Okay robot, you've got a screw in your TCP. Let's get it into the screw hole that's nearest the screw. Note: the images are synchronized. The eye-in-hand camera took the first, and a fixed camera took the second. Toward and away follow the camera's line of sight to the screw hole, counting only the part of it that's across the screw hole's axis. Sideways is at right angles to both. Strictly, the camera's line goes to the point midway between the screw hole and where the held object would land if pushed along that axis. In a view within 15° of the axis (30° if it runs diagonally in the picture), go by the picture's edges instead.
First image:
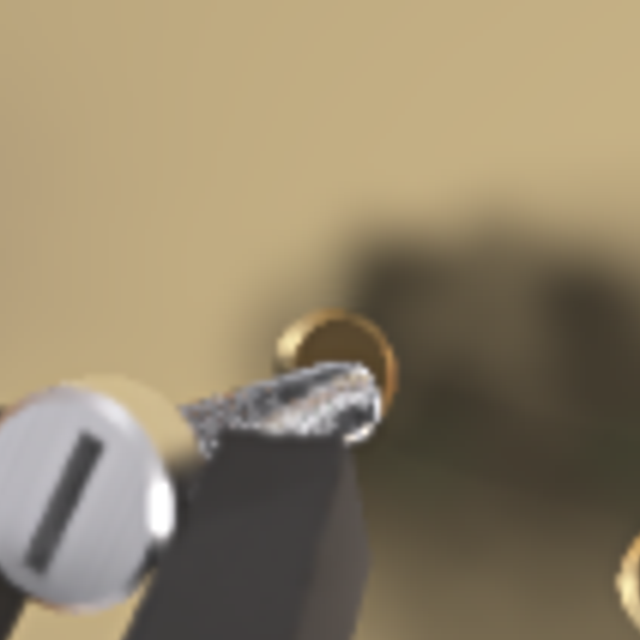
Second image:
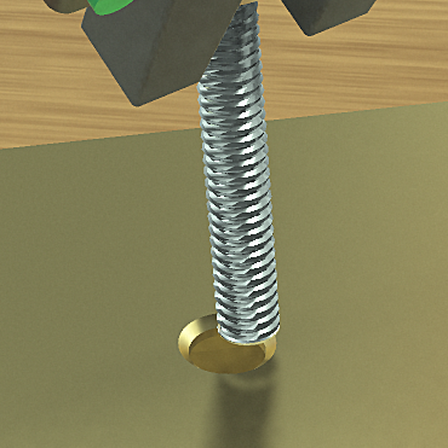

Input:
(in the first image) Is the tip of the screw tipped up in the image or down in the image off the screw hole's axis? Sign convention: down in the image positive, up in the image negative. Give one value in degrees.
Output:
+5

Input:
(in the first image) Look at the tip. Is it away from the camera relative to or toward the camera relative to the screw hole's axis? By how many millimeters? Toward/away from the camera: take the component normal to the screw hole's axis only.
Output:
0.2 mm toward

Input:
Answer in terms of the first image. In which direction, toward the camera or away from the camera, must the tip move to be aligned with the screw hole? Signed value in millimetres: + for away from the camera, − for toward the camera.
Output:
+0.2

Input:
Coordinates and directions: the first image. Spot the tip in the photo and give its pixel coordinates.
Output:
(343, 402)

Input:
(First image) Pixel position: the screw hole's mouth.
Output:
(335, 372)

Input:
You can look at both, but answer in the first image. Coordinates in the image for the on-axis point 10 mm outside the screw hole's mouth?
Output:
(285, 402)

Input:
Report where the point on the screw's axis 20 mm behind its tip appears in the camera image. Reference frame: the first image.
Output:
(234, 440)

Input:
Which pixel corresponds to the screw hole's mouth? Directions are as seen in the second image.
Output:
(227, 342)

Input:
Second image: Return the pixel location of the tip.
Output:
(249, 329)

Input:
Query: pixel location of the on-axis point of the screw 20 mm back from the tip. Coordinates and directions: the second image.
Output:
(234, 146)

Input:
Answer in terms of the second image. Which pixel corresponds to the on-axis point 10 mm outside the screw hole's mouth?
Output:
(226, 258)

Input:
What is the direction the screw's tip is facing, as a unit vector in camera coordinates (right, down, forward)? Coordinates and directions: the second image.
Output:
[0.10, 0.87, 0.49]

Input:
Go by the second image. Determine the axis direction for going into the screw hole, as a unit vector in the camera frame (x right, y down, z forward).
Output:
[0.04, 0.83, 0.55]

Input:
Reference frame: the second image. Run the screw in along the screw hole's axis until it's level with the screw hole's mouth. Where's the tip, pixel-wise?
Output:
(249, 345)

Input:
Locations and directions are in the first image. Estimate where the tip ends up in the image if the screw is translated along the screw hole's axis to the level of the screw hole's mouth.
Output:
(352, 396)

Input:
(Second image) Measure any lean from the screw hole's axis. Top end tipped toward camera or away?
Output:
away

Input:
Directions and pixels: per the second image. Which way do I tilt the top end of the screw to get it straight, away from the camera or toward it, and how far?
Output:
Toward the camera, 4 degrees

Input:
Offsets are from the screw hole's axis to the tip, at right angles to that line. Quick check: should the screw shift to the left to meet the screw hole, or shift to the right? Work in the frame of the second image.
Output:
It should shift to the left.
